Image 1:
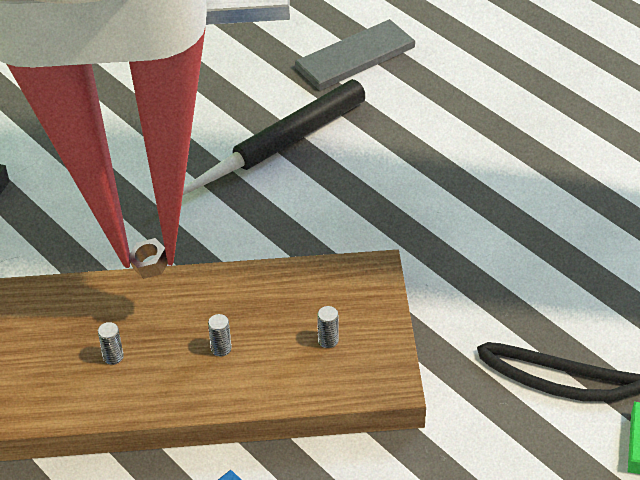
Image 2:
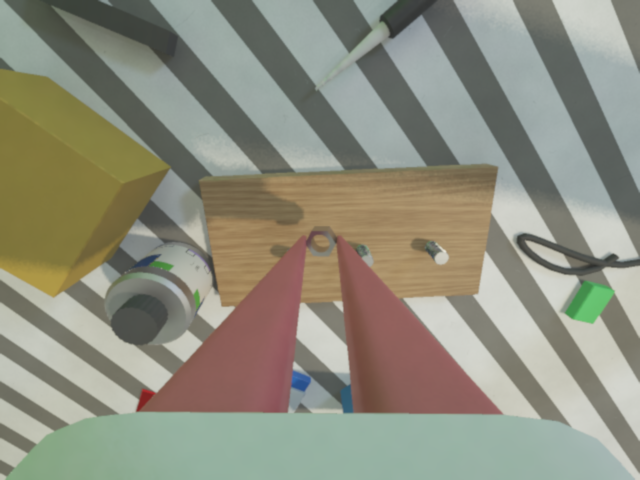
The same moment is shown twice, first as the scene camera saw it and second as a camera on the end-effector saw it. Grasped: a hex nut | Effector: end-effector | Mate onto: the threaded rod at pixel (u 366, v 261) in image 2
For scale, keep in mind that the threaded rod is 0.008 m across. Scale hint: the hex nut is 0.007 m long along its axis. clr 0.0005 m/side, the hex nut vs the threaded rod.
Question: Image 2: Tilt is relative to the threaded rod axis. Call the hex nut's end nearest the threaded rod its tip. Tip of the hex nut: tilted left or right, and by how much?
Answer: Right by 13°
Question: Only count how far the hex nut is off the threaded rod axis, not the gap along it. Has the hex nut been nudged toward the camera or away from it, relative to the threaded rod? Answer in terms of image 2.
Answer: Toward it
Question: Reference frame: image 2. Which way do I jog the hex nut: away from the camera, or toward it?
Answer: away
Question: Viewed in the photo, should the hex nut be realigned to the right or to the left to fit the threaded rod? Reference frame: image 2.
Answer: Right
